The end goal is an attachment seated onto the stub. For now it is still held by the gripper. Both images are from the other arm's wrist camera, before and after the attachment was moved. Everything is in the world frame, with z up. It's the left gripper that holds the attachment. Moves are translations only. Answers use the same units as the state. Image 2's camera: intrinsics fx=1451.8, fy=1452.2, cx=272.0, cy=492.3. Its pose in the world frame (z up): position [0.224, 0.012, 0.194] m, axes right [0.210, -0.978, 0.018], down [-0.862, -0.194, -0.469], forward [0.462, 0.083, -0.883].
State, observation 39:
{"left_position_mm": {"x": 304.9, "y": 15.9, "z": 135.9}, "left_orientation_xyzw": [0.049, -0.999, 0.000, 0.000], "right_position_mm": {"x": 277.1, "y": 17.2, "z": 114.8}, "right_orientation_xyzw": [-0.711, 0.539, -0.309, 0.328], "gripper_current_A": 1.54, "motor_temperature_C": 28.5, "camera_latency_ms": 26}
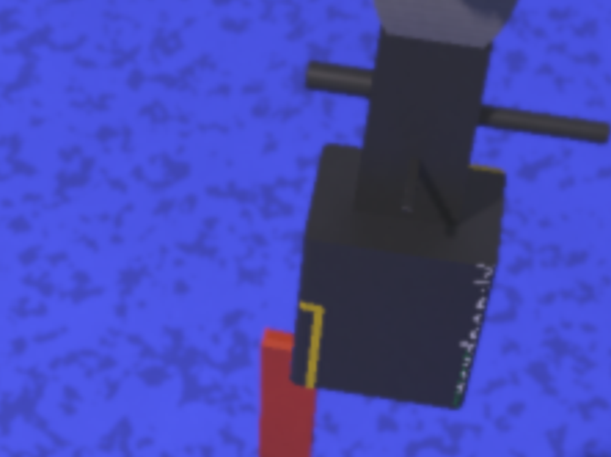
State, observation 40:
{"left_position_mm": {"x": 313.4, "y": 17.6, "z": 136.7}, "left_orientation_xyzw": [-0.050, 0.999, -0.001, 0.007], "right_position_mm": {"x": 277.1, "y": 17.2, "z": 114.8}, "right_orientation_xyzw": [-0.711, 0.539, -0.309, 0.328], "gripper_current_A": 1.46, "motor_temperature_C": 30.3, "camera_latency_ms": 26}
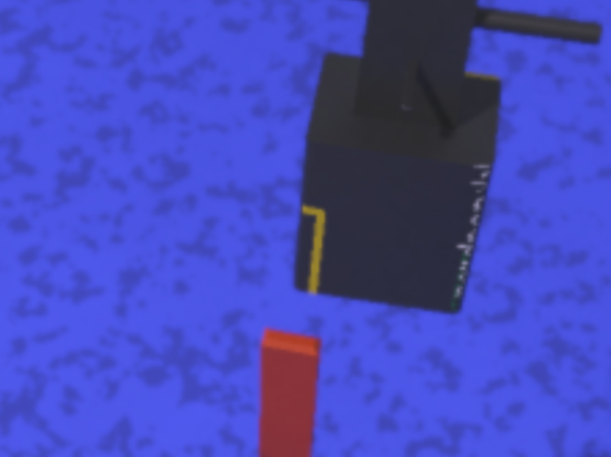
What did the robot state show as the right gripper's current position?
{"x": 277.1, "y": 17.2, "z": 114.8}
